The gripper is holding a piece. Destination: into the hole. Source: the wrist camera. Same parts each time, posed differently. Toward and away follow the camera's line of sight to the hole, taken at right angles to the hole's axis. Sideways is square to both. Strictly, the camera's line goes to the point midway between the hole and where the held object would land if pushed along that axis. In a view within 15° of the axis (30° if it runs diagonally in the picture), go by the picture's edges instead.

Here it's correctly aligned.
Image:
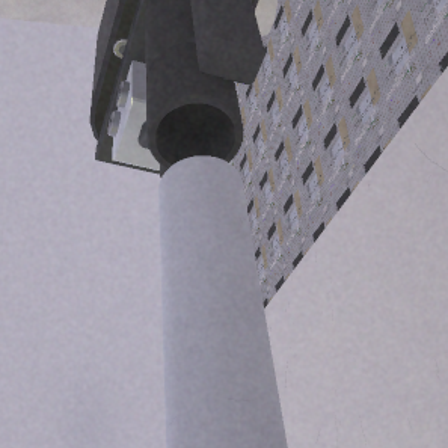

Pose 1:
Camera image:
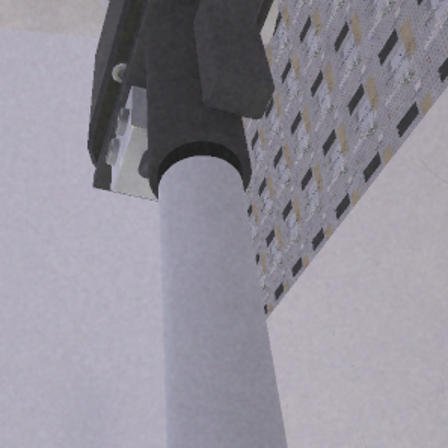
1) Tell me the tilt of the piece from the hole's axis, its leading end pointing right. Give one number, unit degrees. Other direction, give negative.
0.2

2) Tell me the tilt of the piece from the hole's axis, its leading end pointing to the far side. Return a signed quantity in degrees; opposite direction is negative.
-0.3

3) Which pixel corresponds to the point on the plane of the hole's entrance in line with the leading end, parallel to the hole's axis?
(199, 177)

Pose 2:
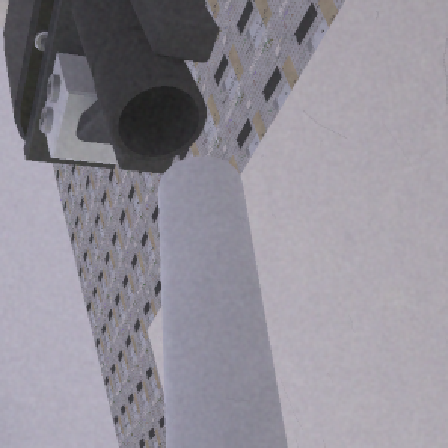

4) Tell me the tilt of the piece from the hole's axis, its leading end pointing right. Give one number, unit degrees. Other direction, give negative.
10.7

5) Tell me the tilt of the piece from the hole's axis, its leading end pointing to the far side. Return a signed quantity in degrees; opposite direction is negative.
4.6

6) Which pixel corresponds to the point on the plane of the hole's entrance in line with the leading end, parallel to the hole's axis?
(179, 140)

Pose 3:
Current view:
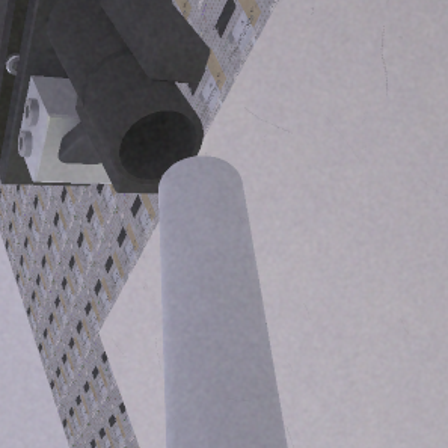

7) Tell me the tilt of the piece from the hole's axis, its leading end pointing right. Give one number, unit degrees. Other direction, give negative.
15.9

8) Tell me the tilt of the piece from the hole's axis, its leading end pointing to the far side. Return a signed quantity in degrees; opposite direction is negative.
9.1

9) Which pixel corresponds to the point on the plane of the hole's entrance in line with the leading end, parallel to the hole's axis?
(172, 144)

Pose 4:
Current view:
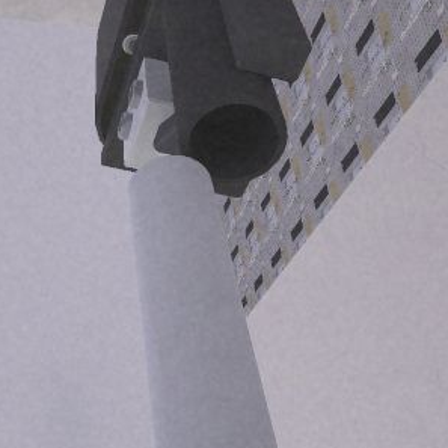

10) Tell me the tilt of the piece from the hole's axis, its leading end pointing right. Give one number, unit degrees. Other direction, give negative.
-2.5

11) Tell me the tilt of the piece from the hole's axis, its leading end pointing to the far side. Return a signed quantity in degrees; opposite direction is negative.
-0.6

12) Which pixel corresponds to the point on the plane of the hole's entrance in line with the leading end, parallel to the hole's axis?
(169, 182)

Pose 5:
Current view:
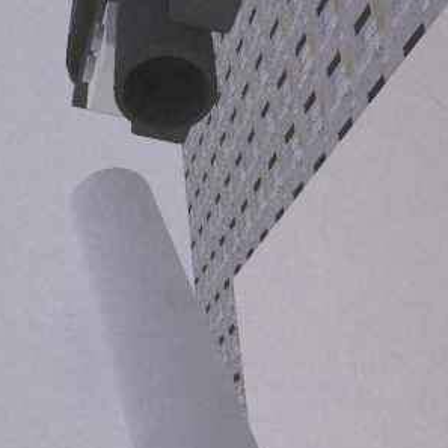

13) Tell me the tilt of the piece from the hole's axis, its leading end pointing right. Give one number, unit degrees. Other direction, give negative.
-13.3

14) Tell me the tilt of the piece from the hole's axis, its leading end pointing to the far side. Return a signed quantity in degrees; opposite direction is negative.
6.9

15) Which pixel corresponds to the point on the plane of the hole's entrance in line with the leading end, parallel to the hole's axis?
(113, 147)

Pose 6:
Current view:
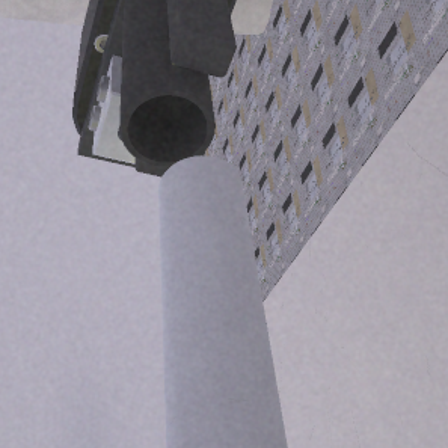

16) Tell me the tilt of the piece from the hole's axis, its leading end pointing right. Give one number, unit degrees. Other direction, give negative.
0.0

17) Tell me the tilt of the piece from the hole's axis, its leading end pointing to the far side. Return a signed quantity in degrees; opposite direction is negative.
0.0

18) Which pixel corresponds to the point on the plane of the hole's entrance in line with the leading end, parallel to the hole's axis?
(194, 132)

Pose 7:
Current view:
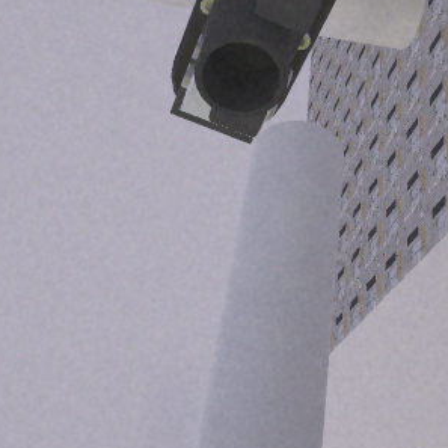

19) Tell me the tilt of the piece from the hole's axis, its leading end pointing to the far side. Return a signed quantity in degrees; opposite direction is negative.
-8.8

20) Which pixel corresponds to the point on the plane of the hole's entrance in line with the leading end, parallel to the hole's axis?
(307, 73)
